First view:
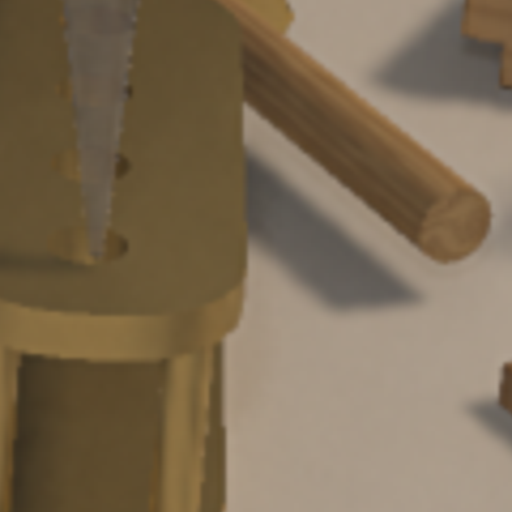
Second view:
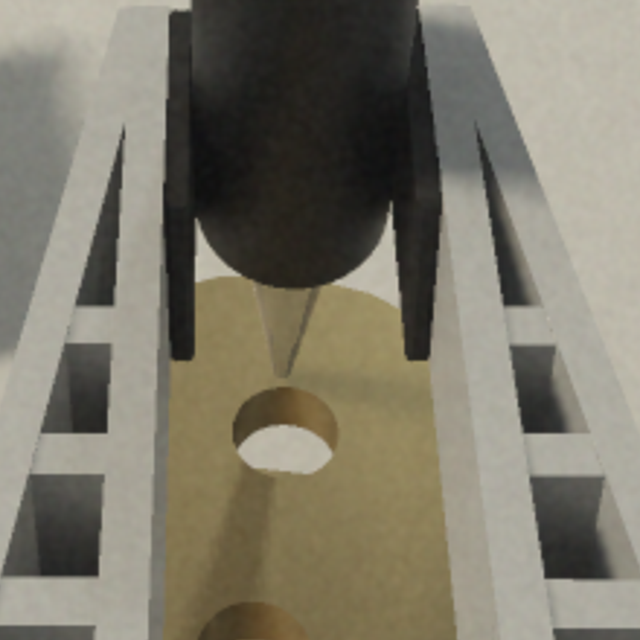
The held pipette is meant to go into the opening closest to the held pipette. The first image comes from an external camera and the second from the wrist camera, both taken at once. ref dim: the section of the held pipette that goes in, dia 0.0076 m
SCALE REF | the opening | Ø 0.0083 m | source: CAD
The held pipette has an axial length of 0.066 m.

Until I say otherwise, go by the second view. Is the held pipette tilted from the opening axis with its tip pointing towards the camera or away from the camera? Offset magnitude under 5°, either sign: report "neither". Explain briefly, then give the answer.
If it were straight, the held pipette would be seen about 37° from end-on
It's seen about 23° from end-on
Its rear end leans 37 - 23 = 14° towards the camera, so its tip points away from the camera
So: Away
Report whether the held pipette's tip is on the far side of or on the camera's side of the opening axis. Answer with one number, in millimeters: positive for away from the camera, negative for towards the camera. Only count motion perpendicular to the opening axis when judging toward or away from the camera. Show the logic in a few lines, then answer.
The second view: tip at [281, 369], opening at [285, 431]
The first view: tip at [95, 255], opening at [87, 244]
Let g be the gap along the axis, d the offset away from the second view's camera, and s the offset to the right in the second view
s ≈ -0.3 mm
In the second view it looks 4.7 mm out along the axis: 0.58 g + 0.81 d = 4.7
In the first view it looks -1.0 mm out along the axis: 0.89 g - 0.44 d - 0.05 s = -1.0
Solving: g = 1.3 mm, d = 4.9 mm
So: 4.9
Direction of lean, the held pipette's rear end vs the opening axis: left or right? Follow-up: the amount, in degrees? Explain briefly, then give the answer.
Tip at [281, 369]
30 mm back along its center line: [292, 184]
If it were straight, that would be at [284, 97]
The difference has a component of 8.7 px right
At about 14.61 px/mm, that's 8.7 / 14.61 = 0.6 mm
Its rear end leans asin(0.6 / 30) = 1° that way, so its tip points left
So: Right, 1°
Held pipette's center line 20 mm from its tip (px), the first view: [99, 54]
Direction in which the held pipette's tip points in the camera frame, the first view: [0.01, 0.95, 0.31]
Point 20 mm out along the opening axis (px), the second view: [287, 259]
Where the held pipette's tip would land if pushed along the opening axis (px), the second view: [281, 379]
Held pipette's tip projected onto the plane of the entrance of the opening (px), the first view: [95, 266]
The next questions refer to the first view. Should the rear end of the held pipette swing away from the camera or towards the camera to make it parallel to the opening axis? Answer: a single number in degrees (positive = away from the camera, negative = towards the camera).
-14
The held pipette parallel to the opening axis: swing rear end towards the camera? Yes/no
Yes
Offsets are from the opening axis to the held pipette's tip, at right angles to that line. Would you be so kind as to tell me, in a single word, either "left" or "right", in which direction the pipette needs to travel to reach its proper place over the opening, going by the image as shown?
left
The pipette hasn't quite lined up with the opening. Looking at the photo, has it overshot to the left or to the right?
It has overshot to the right.
